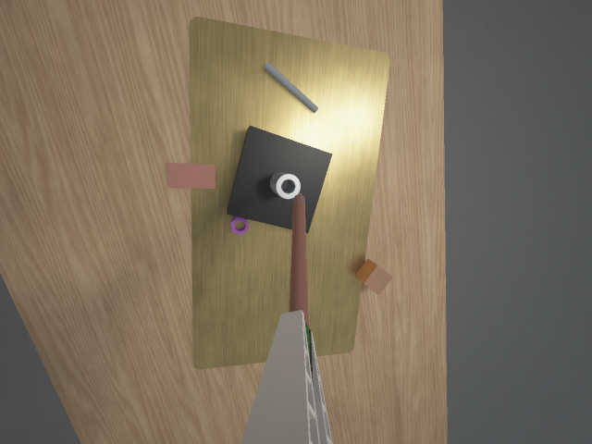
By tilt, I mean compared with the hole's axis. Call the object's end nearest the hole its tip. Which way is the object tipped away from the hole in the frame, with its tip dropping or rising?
rising
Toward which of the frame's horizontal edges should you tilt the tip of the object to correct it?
Toward the bottom edge
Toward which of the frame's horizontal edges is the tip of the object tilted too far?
Toward the top edge
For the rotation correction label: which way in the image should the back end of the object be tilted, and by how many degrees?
Right, 14°
